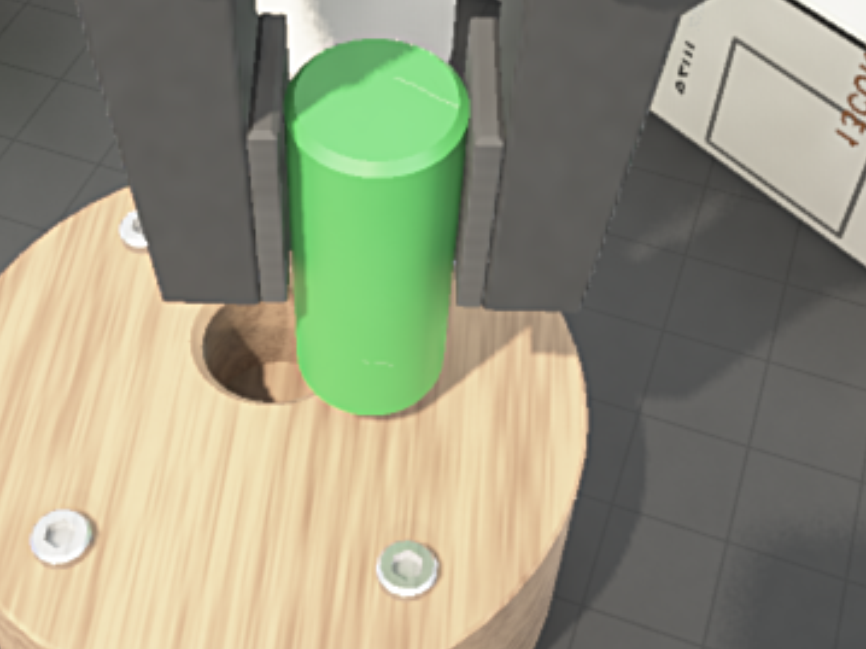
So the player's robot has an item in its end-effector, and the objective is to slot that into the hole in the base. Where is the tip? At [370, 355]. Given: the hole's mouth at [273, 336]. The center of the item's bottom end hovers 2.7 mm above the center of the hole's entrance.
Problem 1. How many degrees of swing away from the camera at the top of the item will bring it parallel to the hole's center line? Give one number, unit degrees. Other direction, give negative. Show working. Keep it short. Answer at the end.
If it were straight, the item would be seen about 36° from end-on
It's seen about 31° from end-on
Its top leans 36 - 31 = 5° nearer to the camera, so its tip points further from the camera
=> 5
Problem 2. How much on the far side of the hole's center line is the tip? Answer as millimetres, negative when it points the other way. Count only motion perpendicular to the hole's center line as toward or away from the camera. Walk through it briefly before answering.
Tip at [370, 355], hole at [273, 336]
Gap along the axis ≈ 2.7 mm
Pushed straight in, it lands at [370, 371]
Its miss has a component of 37.9 px nearer to the camera
Scale that way ≈ 8.07 px/mm
Offset = 37.9 / 8.07 = 4.7 mm
=> -4.7
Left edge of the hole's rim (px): [201, 338]
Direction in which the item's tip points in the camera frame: [-0.02, 0.60, 0.80]
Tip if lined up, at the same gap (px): [272, 320]
